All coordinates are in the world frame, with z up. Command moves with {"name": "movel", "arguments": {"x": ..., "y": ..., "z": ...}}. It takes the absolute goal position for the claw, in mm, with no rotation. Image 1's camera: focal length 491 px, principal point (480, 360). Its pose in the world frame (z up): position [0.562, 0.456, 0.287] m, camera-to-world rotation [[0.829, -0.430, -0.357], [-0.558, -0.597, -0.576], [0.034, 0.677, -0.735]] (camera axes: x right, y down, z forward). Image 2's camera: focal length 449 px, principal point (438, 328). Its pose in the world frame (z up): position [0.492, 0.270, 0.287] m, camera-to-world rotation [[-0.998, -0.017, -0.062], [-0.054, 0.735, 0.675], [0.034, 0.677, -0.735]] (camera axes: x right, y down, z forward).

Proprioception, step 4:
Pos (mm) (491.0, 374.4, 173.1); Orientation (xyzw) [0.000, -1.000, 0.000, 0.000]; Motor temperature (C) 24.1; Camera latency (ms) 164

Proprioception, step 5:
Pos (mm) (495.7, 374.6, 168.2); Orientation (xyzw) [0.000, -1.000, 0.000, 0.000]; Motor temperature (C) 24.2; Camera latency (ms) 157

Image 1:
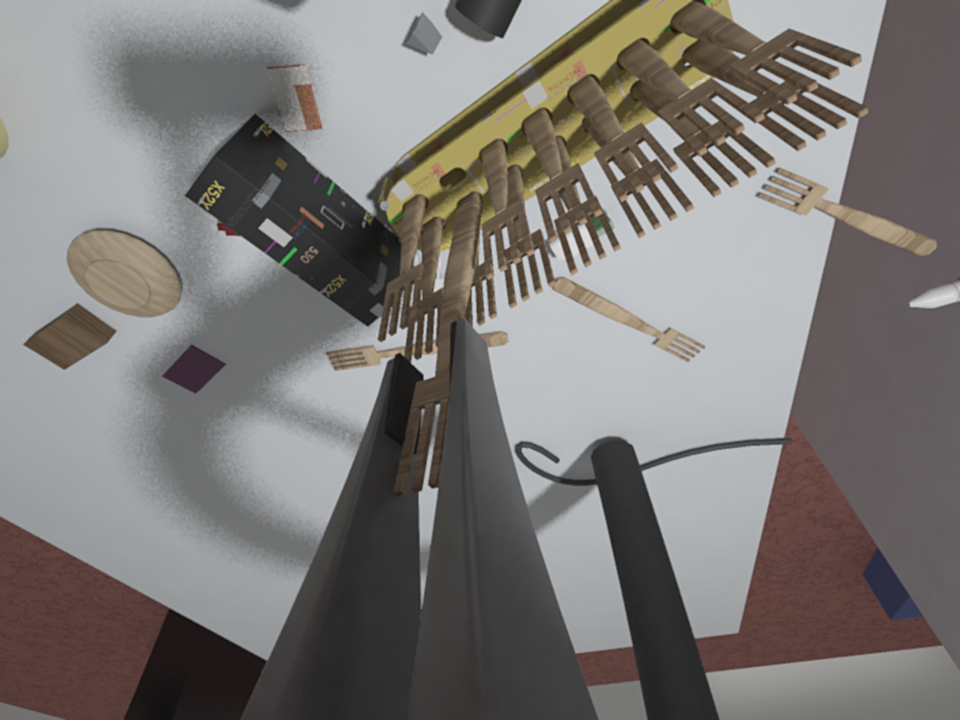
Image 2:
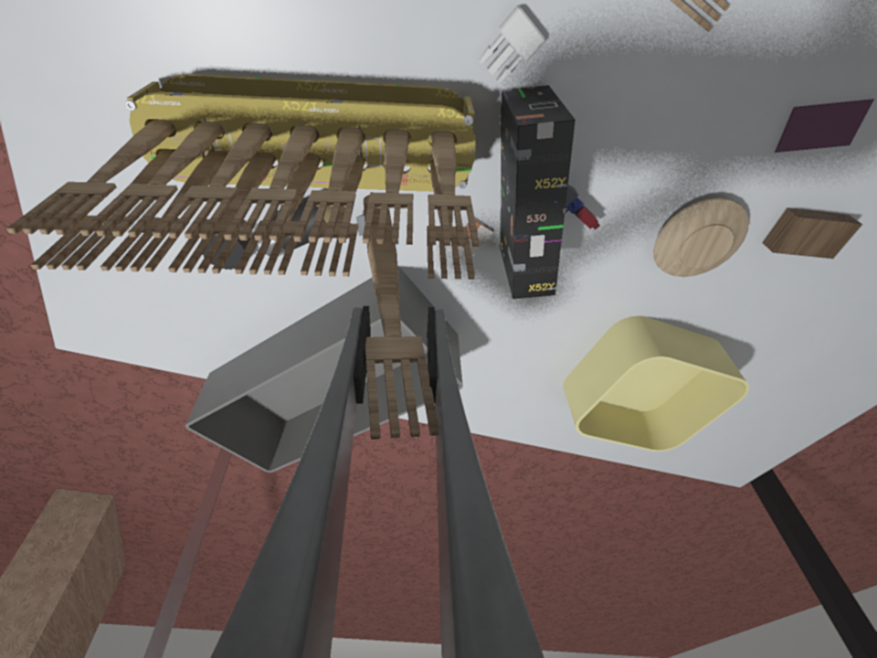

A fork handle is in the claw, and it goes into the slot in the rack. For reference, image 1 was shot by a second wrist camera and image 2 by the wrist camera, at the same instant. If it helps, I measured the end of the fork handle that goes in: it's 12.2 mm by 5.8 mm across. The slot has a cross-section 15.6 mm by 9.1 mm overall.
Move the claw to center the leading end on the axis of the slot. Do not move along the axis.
{"name": "movel", "arguments": {"x": 486.1, "y": 375.1, "z": 168.2}}
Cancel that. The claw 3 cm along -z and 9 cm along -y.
{"name": "movel", "arguments": {"x": 495.7, "y": 284.6, "z": 138.2}}
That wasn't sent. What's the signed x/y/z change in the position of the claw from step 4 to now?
(4.7, 0.2, -4.9)
